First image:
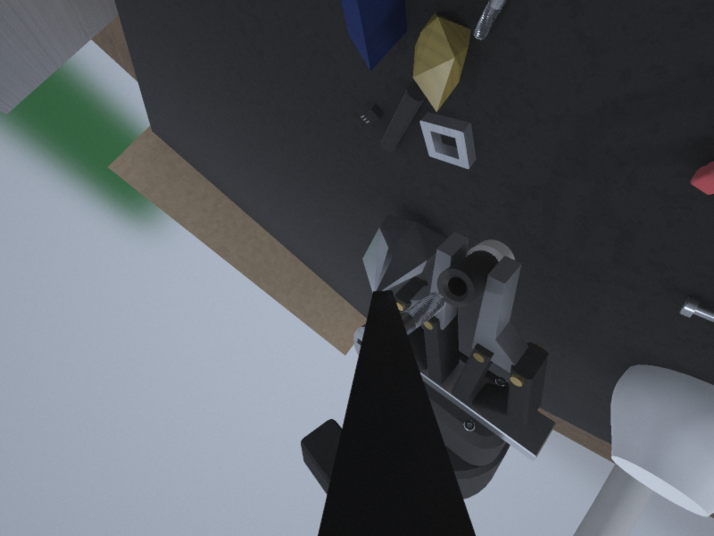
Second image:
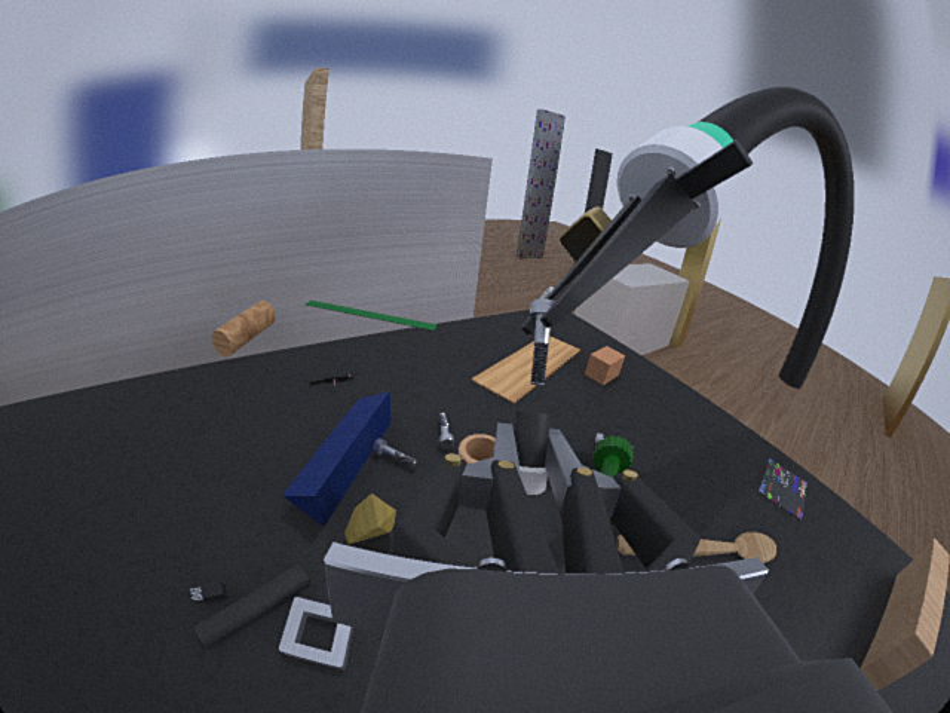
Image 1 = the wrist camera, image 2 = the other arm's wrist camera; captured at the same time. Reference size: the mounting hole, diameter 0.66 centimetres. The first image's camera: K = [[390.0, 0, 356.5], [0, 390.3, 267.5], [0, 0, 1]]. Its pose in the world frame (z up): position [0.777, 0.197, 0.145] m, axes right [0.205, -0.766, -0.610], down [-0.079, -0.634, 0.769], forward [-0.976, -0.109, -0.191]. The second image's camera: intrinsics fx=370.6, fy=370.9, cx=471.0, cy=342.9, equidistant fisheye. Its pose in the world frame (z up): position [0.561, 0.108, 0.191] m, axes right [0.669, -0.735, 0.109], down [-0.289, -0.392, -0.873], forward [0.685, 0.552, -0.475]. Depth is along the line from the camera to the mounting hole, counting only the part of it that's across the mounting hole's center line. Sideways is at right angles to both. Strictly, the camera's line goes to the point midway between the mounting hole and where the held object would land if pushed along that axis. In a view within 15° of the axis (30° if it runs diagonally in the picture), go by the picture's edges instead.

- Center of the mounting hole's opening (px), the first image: (455, 288)
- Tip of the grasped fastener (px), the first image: (437, 300)
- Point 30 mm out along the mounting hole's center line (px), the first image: (399, 327)
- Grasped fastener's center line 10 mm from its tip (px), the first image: (418, 313)
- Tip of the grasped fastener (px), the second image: (537, 384)
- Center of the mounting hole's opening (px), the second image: (533, 413)
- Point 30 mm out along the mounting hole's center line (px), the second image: (542, 334)
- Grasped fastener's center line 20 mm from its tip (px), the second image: (542, 332)
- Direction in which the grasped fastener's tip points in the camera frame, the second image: [-0.13, 0.97, -0.18]
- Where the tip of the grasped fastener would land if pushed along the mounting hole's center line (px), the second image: (533, 413)
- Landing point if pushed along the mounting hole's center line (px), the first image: (455, 288)
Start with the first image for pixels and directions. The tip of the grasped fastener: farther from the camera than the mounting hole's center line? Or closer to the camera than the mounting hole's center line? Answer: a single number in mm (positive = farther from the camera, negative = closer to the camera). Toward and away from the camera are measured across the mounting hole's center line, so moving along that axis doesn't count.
0
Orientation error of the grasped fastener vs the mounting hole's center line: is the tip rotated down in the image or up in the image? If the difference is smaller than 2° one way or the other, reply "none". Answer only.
none
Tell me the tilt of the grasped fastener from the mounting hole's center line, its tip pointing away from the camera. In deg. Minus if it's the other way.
0
